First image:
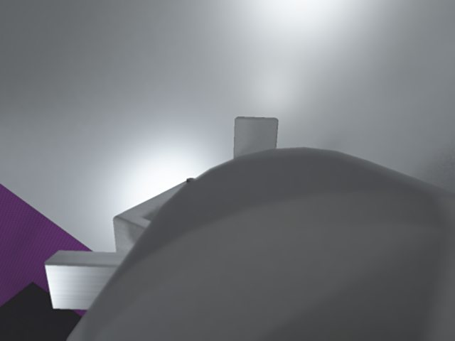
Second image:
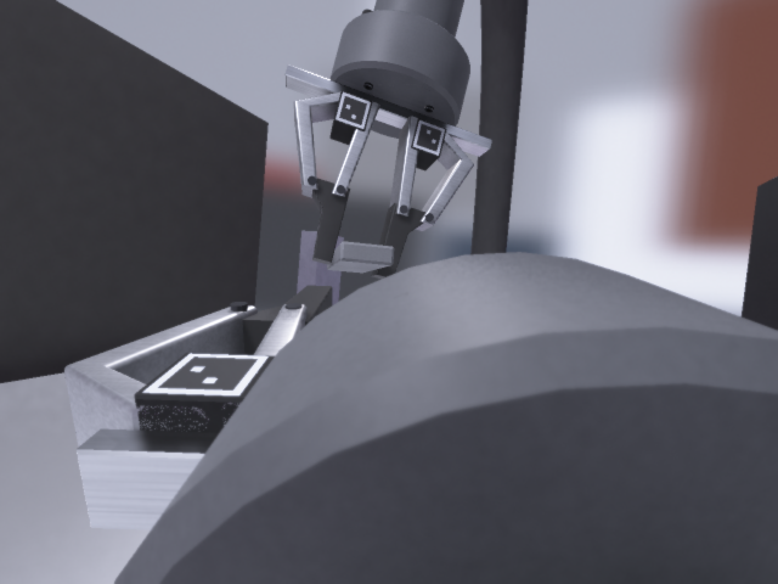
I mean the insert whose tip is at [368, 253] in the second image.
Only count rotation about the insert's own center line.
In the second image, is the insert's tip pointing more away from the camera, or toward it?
Toward
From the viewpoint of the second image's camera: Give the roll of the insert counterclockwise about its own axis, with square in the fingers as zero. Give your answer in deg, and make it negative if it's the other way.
10
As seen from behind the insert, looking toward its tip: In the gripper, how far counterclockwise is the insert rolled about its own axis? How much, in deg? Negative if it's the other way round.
-10
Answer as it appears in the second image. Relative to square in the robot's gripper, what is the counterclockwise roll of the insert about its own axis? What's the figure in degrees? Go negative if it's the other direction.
10
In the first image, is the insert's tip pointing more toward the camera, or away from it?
Away
